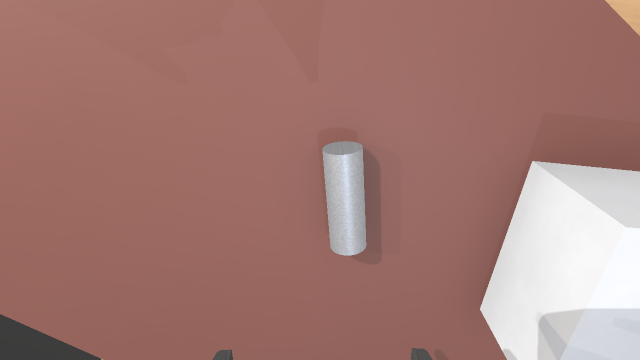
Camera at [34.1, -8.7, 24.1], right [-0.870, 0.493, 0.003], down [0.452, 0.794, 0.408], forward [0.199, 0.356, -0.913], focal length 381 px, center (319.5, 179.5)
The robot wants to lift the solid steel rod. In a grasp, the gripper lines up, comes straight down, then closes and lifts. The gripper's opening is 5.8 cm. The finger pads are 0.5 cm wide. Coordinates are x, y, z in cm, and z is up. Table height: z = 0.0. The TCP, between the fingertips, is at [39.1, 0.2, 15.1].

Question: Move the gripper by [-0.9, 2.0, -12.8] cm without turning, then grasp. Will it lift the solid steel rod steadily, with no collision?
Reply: No.

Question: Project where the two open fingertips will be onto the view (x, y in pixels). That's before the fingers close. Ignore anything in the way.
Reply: [301, 205] and [391, 204]

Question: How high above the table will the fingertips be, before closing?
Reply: 2.3 cm

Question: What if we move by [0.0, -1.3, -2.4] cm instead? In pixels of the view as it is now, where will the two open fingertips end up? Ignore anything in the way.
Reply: [225, 279] and [382, 278]

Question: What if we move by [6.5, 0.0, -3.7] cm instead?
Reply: [130, 338] and [259, 336]
